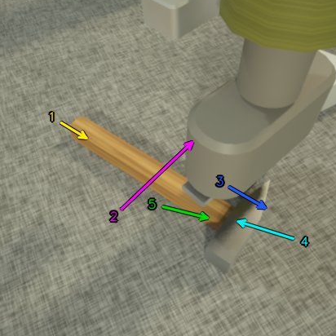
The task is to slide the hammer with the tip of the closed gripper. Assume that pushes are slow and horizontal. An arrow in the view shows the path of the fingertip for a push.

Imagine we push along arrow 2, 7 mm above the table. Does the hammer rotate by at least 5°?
Yes.
